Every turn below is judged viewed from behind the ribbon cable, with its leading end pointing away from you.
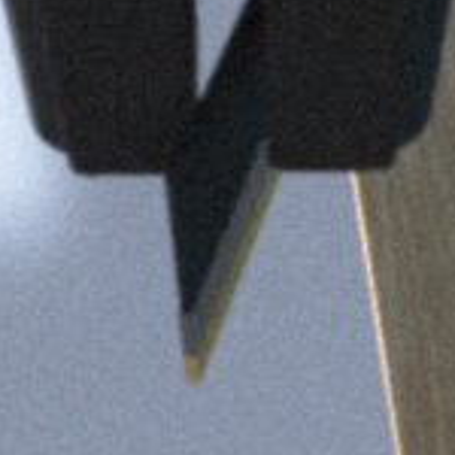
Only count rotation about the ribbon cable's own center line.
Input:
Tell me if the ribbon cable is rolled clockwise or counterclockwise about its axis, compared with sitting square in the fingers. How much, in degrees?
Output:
18.8 degrees clockwise
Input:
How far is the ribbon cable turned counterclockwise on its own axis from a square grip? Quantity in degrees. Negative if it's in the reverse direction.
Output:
-18.8
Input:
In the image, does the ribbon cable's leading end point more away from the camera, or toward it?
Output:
away
